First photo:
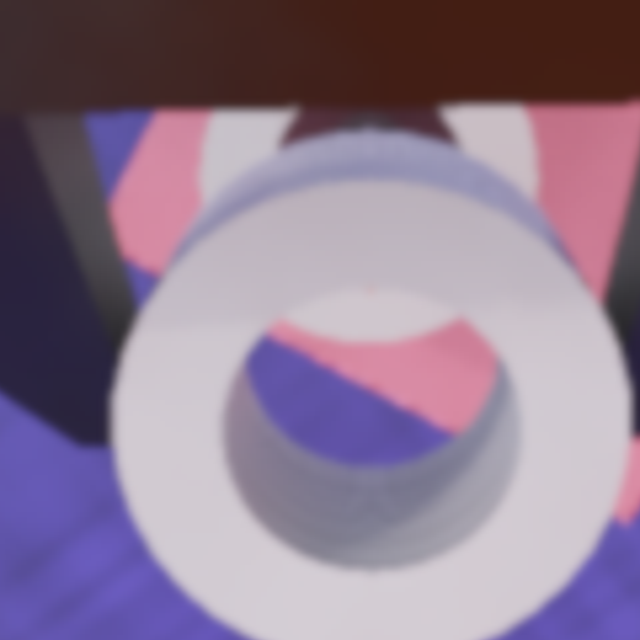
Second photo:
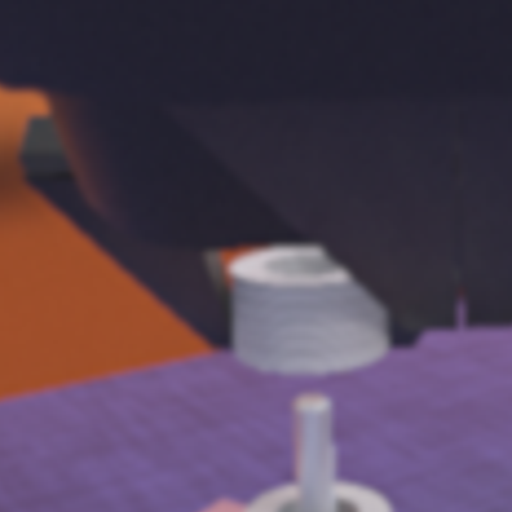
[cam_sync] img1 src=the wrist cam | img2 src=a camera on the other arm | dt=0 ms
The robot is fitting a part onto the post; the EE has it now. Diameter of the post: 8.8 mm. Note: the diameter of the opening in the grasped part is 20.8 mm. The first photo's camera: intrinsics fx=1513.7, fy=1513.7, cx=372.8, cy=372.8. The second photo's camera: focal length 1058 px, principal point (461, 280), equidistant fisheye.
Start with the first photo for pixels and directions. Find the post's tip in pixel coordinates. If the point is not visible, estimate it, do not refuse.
(370, 246)
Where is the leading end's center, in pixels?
(370, 348)
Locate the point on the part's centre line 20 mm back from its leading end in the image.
(372, 434)
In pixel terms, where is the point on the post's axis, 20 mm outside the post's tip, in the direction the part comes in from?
(371, 309)
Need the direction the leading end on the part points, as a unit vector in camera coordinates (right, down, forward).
[-0.01, -0.31, 0.95]
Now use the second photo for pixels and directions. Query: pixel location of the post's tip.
(311, 399)
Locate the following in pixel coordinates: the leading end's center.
(311, 348)
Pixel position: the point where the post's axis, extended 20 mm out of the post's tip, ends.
(307, 316)
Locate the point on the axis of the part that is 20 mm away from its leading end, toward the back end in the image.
(308, 264)
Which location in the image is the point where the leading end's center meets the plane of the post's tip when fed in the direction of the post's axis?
(313, 390)
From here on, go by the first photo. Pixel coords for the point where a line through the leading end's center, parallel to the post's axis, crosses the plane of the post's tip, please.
(370, 313)
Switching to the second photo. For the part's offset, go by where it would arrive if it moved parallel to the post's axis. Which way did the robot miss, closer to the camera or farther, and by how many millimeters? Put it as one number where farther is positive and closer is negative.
+6.0 mm
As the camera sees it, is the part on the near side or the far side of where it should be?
the far side
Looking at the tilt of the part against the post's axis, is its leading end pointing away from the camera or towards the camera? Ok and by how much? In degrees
0°
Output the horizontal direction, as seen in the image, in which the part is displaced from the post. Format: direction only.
right
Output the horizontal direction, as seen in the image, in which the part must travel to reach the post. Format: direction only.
left
